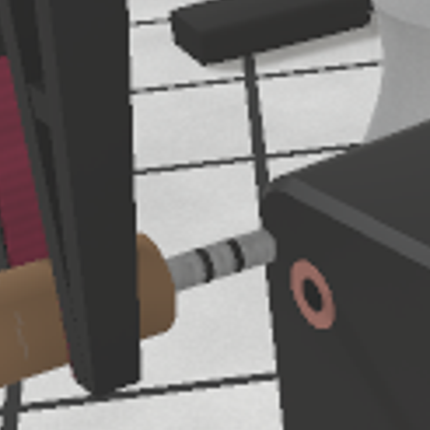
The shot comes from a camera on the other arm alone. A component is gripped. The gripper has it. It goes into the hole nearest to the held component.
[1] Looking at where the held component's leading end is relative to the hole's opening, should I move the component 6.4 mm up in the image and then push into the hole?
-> No. That move goes the wrong way. Swing the component's back end 3 degrees down in the image and 2 degrees farther from the camera, pivoting on its tip. Shift the component 6.4 mm down in the image. Then guide it straight in.
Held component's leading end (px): (269, 244)
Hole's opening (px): (312, 295)
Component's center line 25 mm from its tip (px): (47, 314)
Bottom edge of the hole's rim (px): (319, 312)
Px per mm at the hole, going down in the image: 9.9
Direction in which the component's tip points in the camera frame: [0.79, -0.29, 0.54]
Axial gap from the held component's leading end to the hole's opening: 2.1 mm
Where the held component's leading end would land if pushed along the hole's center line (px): (287, 237)
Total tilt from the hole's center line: 4 degrees
